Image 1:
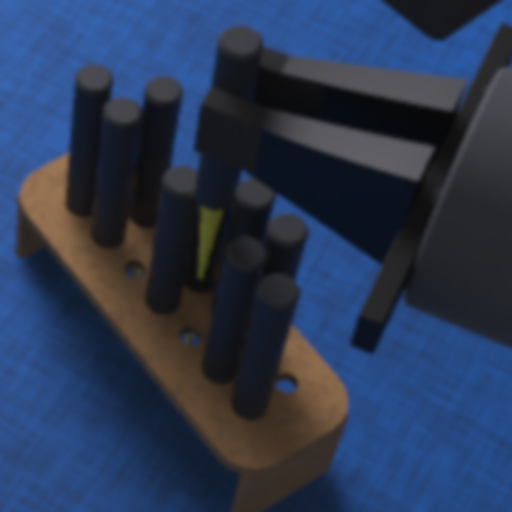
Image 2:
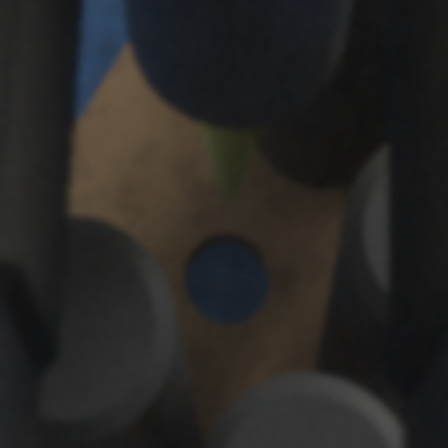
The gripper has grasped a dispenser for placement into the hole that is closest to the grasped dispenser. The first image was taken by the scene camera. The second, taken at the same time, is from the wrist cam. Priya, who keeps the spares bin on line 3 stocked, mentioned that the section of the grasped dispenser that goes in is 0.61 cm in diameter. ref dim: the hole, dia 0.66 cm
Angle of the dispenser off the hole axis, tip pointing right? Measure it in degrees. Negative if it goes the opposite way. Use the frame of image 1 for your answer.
1
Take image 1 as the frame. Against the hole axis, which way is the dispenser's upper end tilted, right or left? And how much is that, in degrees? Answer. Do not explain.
1° left
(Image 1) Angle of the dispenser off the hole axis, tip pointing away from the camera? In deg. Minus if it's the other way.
-1
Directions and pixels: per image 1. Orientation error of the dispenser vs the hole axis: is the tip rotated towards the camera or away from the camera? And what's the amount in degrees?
1° towards
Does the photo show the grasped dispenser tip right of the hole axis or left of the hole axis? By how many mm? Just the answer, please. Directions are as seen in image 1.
1 mm left
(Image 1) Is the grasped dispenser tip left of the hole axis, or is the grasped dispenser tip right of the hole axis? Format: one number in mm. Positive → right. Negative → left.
-1
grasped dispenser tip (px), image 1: (200, 277)
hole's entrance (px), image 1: (190, 335)
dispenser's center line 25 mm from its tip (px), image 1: (209, 225)
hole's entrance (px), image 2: (226, 278)
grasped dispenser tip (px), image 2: (228, 190)
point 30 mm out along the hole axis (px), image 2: (222, 203)
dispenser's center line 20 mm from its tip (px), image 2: (231, 113)
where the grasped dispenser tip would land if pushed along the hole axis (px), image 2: (232, 269)
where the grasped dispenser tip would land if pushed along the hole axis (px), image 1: (189, 333)
